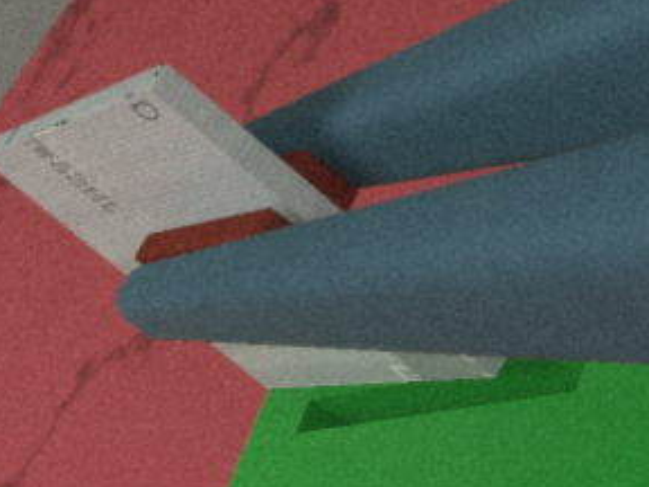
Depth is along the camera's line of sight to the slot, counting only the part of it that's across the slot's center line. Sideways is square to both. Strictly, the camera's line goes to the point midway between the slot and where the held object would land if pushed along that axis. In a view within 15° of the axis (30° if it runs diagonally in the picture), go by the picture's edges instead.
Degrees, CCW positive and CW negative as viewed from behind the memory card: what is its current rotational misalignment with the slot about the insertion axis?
-8°
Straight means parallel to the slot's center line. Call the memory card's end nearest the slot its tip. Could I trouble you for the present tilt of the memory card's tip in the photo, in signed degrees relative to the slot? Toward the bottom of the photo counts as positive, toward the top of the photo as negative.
+5°
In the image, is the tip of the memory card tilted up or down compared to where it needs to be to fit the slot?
down
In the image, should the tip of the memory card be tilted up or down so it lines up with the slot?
up
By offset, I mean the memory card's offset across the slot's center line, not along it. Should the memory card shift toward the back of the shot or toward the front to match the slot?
Toward the front
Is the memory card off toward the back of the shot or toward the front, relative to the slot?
Toward the back
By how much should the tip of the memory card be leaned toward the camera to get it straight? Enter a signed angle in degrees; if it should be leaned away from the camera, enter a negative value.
-3°
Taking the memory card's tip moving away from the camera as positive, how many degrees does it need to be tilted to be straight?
3°
